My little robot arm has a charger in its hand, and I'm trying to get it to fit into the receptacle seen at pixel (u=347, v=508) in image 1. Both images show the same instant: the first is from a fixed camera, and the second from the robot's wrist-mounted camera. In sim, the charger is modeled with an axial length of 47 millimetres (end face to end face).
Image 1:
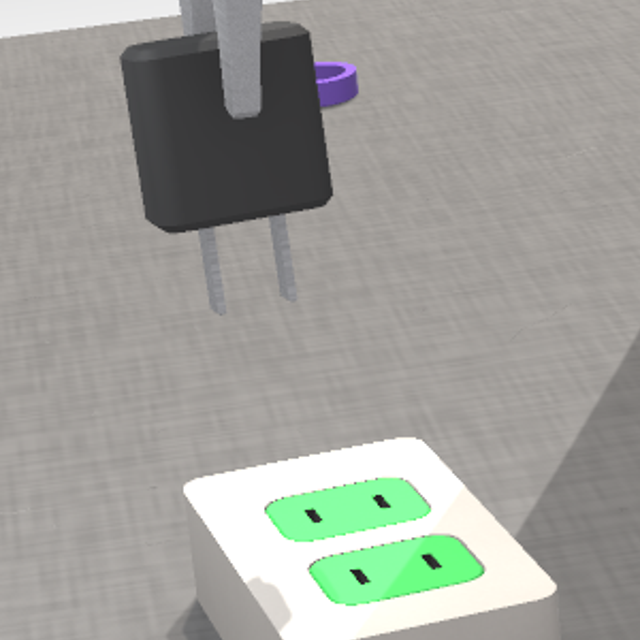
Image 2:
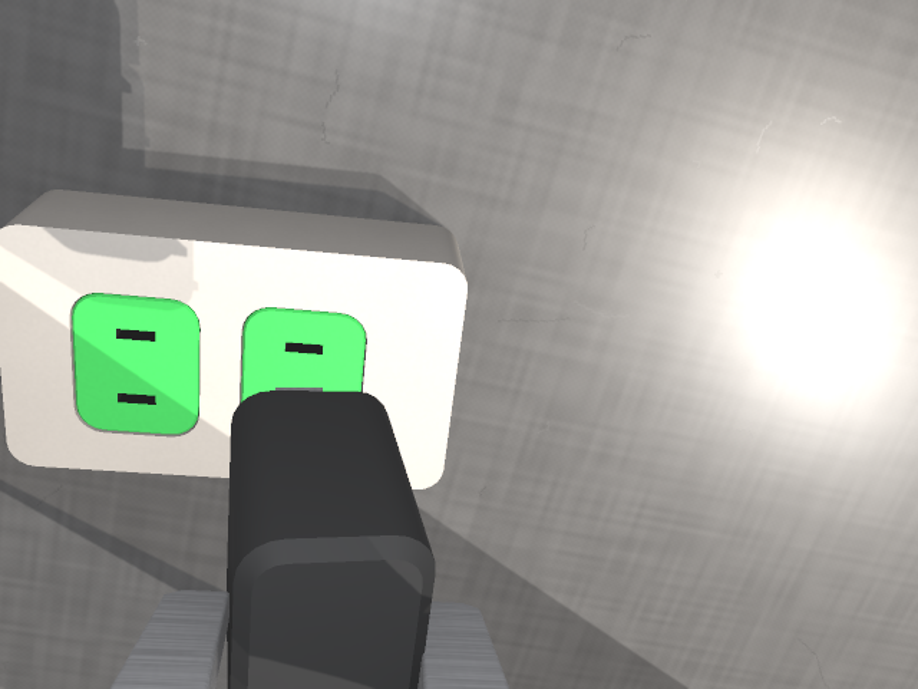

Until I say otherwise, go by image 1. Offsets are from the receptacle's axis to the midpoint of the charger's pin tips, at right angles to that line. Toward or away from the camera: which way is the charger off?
Toward the camera

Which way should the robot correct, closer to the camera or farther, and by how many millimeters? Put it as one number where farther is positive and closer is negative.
+1.4 mm

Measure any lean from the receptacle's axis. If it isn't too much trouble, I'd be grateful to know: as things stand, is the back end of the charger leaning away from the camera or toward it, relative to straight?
Away

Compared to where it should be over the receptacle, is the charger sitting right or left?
left

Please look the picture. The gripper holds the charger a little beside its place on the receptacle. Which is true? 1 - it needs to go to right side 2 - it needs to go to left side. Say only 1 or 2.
1

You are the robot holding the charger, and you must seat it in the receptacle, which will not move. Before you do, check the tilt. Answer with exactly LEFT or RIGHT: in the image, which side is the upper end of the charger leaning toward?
LEFT

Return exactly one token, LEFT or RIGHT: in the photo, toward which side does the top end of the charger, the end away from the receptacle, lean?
LEFT

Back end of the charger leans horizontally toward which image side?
Left
